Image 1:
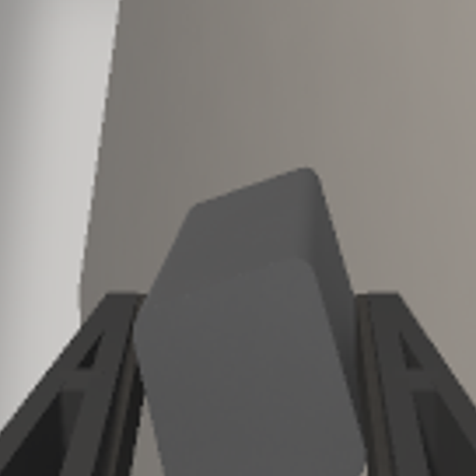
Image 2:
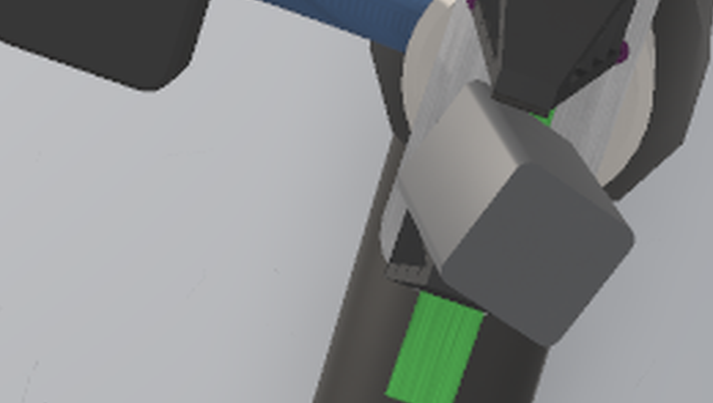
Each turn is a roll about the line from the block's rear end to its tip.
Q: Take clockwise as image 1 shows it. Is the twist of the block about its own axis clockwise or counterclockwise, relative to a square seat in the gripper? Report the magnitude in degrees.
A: 18° counterclockwise

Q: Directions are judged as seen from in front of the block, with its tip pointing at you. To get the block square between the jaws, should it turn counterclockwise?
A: yes

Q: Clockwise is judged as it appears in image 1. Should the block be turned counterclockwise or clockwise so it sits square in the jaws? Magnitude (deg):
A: 18° clockwise
